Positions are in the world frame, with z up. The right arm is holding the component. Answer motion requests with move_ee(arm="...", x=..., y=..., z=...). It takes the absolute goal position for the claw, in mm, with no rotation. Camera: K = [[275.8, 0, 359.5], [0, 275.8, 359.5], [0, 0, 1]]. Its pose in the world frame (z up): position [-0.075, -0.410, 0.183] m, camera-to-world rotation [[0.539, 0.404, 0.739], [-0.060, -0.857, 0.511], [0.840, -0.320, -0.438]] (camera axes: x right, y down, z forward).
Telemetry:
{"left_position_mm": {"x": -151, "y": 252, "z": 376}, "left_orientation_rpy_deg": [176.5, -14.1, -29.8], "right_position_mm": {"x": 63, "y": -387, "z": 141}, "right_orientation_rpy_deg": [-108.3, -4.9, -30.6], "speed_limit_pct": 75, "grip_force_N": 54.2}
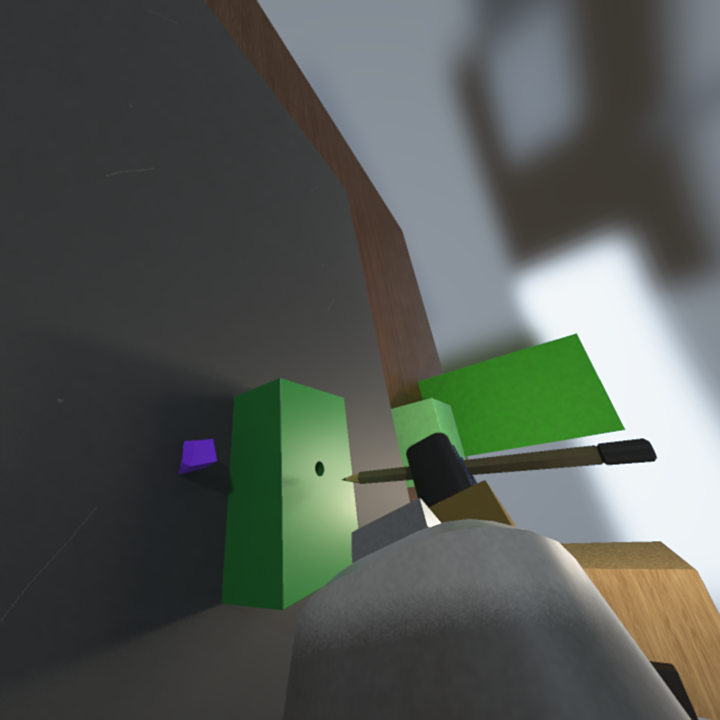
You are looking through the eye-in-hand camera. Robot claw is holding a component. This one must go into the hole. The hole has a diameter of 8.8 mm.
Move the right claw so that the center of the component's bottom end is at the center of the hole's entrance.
move_ee(arm="right", x=56, y=-380, z=130)
